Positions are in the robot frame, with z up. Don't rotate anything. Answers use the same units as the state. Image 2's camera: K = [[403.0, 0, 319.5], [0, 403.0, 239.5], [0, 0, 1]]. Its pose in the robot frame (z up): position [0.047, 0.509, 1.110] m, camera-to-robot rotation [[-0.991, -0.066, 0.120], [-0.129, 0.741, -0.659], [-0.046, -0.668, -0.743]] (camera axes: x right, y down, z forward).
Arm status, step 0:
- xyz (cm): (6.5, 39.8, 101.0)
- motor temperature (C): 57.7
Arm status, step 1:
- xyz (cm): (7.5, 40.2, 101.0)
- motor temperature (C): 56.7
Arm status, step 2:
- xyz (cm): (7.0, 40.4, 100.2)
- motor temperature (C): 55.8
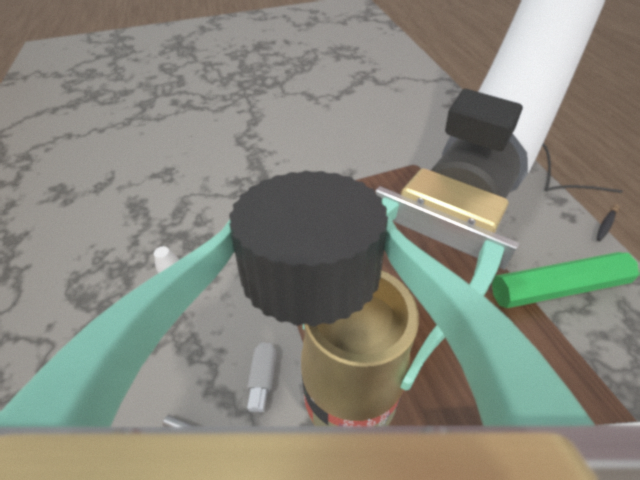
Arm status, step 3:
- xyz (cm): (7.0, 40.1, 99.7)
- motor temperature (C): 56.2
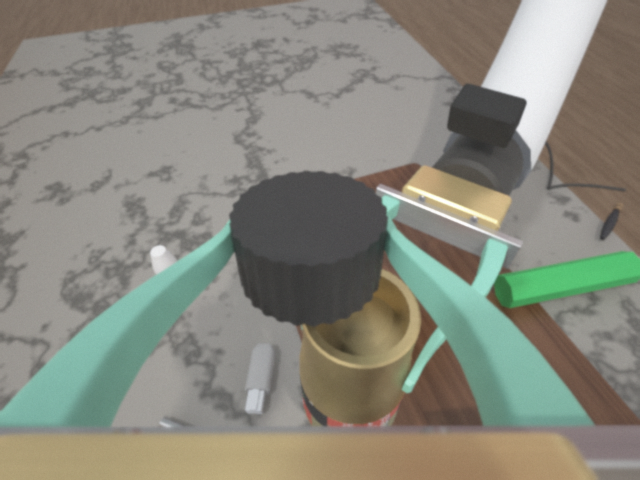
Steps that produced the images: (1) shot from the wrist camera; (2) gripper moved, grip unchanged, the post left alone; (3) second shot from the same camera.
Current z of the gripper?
99.7
